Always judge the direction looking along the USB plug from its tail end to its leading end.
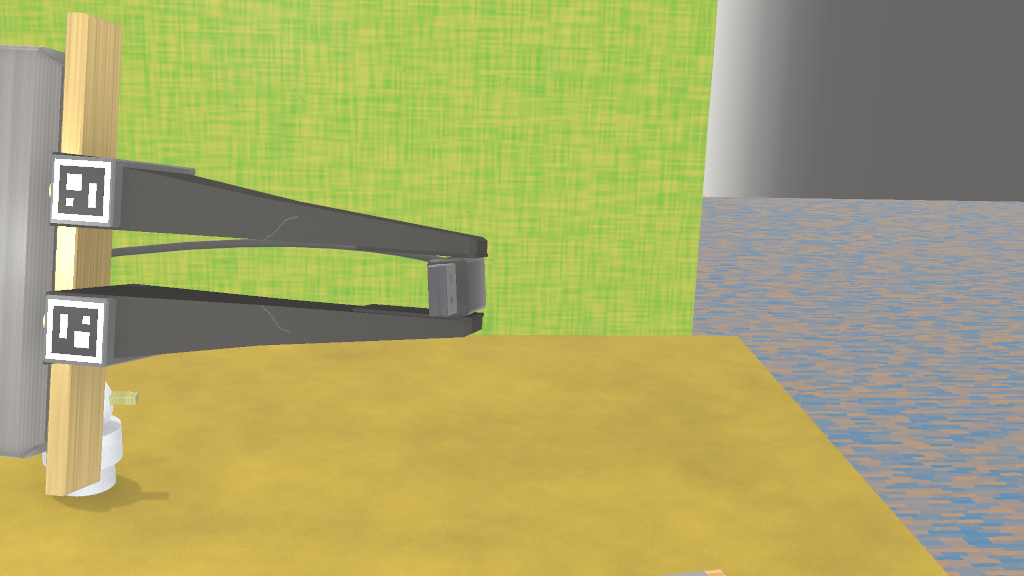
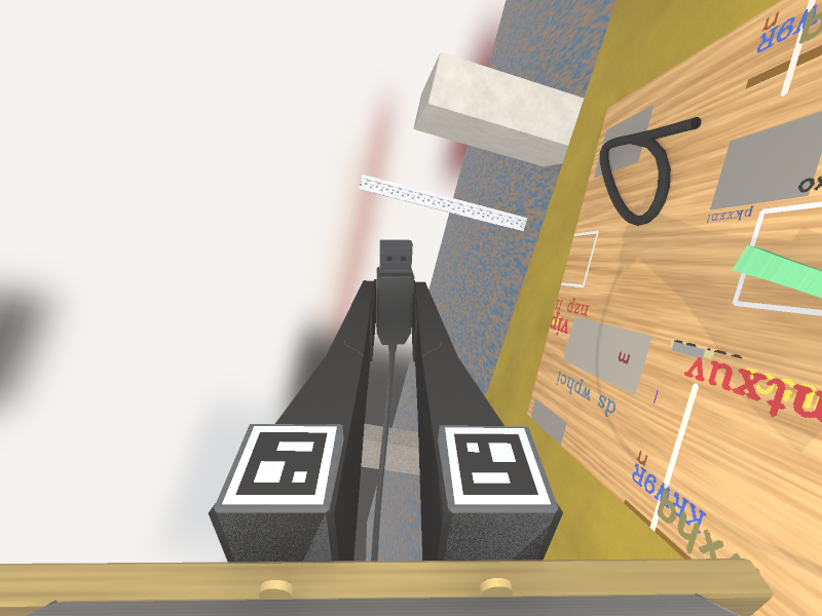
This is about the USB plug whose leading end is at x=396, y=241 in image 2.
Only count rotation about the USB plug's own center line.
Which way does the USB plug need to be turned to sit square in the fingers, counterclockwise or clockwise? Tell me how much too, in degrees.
6° counterclockwise
